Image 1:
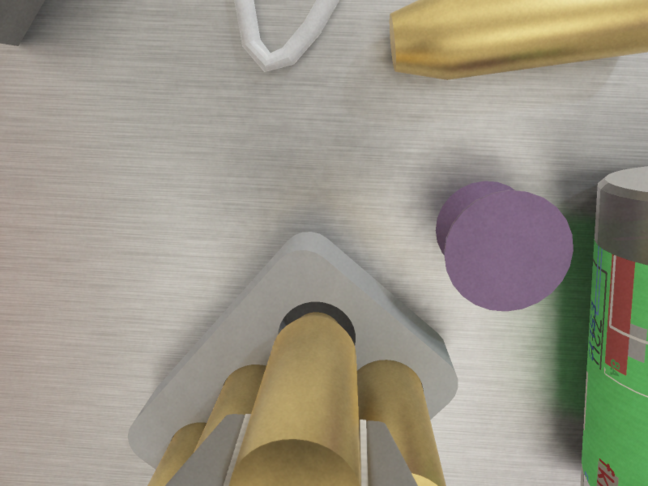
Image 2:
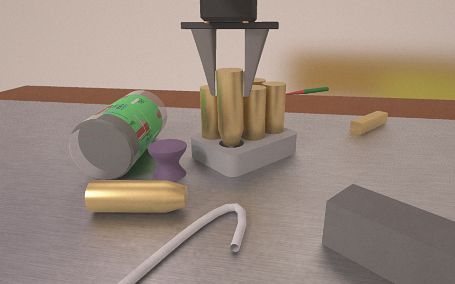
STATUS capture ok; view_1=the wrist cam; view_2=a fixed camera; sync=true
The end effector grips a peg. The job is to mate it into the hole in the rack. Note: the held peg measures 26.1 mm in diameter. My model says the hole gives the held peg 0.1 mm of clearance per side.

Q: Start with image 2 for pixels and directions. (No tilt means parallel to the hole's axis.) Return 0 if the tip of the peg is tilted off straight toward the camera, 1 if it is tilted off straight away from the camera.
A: 1
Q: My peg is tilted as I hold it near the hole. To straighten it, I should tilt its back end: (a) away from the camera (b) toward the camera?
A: a
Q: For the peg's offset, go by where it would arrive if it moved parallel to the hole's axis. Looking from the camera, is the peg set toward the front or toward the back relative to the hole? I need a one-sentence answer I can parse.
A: It is set toward the front.
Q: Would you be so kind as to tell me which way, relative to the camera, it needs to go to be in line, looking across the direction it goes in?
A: Away from the camera
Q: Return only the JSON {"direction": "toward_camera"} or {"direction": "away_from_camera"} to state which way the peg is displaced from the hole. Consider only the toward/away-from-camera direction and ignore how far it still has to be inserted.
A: {"direction": "toward_camera"}
